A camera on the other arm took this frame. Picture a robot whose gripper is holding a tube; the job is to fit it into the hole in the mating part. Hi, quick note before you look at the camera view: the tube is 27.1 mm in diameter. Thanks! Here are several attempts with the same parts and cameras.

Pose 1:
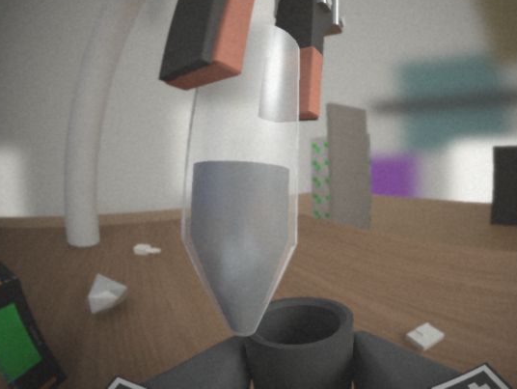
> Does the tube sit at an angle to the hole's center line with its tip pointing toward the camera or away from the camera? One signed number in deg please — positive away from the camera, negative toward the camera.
-1
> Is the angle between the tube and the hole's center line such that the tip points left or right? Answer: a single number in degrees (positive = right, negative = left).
-5
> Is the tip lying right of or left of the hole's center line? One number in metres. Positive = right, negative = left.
-0.016
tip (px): [241, 330]

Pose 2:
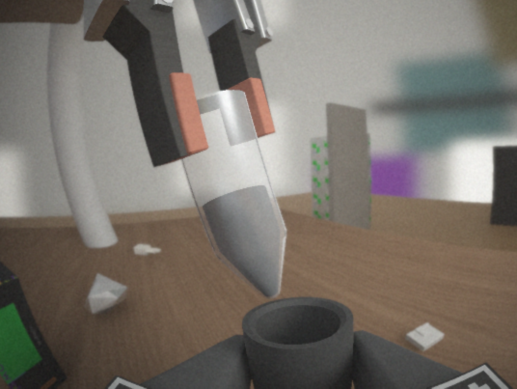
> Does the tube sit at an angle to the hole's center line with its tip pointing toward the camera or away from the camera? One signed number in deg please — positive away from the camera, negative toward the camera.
13
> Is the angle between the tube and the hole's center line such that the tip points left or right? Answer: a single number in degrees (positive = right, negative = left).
14
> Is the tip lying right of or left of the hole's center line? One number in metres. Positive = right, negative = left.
-0.008
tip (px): [271, 293]

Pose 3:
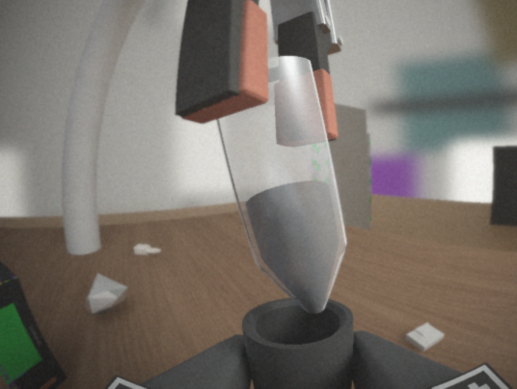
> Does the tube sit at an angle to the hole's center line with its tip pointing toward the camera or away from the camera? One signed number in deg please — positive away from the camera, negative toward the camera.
16
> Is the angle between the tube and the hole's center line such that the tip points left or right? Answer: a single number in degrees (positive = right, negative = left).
9
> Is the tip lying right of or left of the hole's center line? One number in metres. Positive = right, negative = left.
0.006
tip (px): [315, 307]

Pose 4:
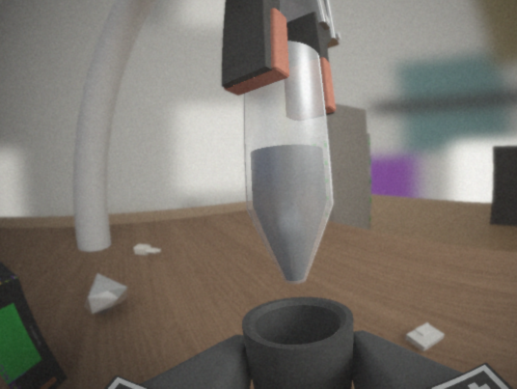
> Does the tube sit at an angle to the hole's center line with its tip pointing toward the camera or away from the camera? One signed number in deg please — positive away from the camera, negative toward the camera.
0
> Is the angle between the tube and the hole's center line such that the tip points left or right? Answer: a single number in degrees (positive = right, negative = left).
0
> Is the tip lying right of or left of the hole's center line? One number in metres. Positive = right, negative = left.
0.000
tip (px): [294, 280]

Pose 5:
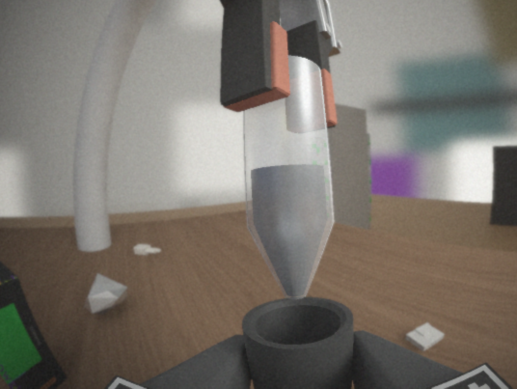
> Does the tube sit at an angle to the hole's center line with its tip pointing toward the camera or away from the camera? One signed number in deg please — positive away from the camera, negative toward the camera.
0
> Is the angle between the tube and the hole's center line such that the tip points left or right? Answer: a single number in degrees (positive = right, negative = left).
0
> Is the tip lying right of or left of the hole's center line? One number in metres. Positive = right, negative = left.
0.000
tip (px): [295, 295]

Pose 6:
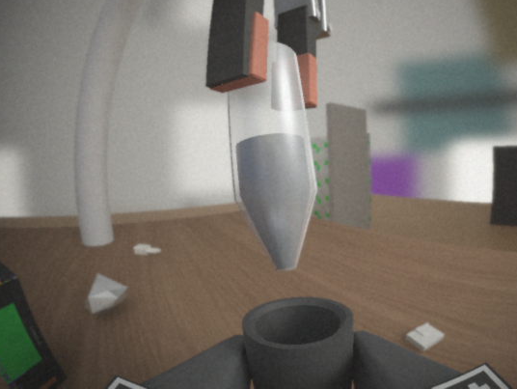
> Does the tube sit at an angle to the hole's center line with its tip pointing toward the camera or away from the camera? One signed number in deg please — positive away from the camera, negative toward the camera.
-3
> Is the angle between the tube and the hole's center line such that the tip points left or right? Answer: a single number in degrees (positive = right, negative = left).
4
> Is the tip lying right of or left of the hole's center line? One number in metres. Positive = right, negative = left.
-0.003
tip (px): [285, 268]

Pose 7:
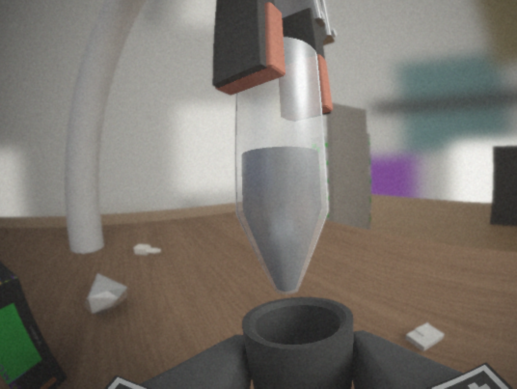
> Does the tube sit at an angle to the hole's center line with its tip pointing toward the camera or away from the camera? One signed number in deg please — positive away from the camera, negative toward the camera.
-1
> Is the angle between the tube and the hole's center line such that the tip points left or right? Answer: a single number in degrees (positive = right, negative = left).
-1
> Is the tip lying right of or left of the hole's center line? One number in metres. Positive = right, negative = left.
-0.003
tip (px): [286, 290]
